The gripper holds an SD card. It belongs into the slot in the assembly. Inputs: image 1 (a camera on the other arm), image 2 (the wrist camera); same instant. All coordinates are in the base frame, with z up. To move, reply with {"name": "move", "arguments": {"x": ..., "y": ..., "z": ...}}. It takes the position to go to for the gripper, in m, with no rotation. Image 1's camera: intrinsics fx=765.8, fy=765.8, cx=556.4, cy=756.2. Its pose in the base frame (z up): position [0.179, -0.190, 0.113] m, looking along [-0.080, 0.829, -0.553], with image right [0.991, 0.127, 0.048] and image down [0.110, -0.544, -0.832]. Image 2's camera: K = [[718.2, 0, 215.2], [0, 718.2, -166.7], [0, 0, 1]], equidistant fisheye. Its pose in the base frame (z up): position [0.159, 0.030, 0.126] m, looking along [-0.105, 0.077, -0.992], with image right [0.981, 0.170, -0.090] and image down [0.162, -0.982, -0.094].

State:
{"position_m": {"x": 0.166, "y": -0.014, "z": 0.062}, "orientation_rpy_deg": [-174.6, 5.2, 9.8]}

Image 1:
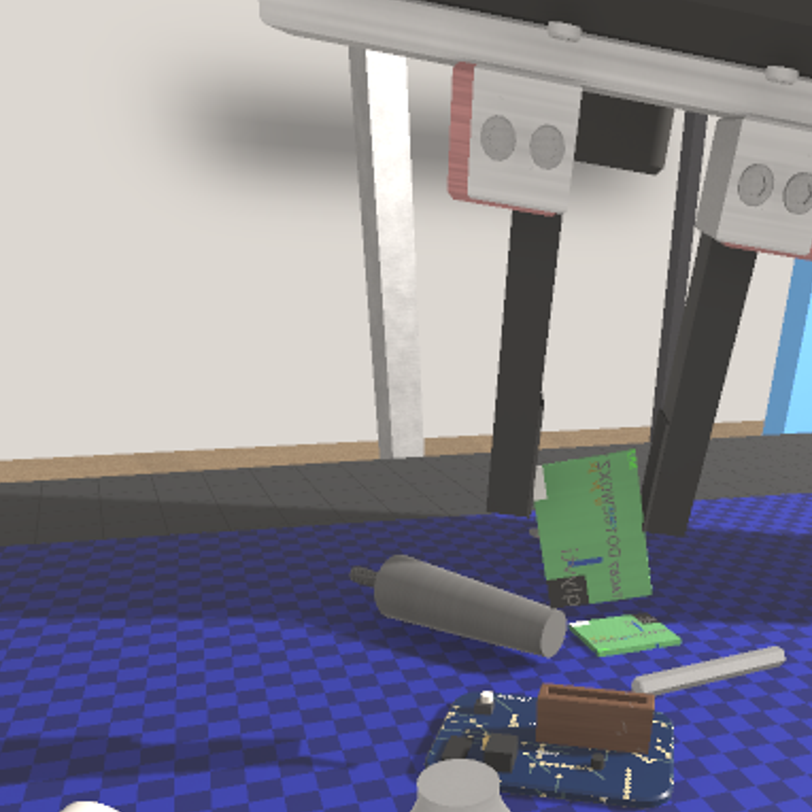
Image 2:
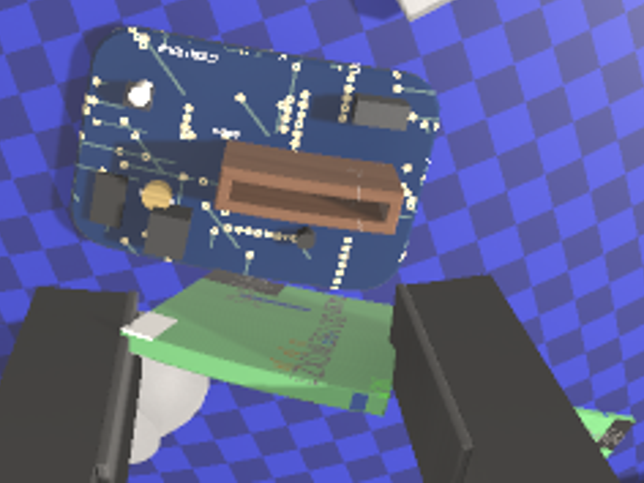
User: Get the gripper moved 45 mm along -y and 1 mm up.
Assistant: {"name": "move", "arguments": {"x": 0.166, "y": -0.059, "z": 0.063}}
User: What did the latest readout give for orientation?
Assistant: [-174.6, 5.2, 9.8]
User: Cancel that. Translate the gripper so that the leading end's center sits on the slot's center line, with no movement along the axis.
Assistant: {"name": "move", "arguments": {"x": 0.167, "y": -0.012, "z": 0.062}}
